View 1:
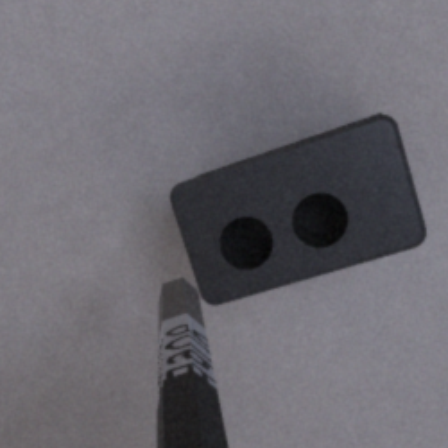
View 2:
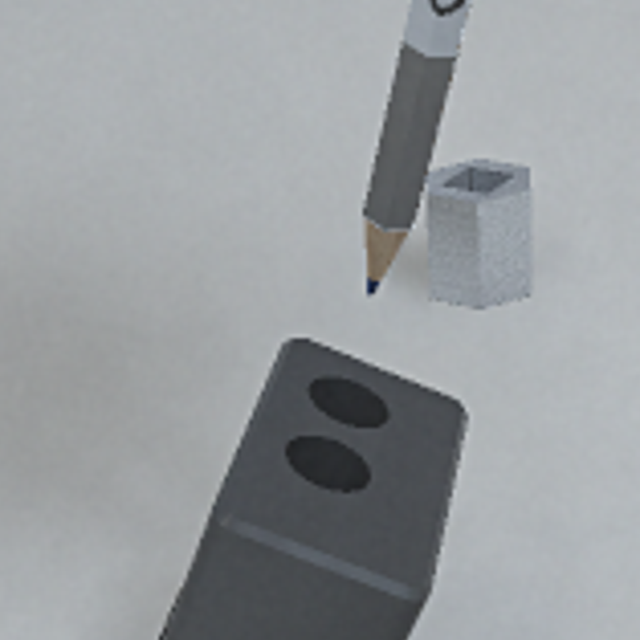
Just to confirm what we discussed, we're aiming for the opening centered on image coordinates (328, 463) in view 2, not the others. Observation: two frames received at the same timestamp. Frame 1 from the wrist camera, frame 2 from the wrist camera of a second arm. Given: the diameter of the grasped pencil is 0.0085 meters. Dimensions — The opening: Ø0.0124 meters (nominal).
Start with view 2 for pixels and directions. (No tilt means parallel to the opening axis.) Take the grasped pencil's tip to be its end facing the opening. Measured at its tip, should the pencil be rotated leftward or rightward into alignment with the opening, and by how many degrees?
Leftward, 7°

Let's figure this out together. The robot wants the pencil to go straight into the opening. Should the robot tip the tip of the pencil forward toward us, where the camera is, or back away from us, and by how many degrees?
Forward toward us, 11 degrees.

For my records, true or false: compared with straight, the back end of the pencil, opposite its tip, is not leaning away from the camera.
True

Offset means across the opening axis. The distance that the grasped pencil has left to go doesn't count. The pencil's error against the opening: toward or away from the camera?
Away
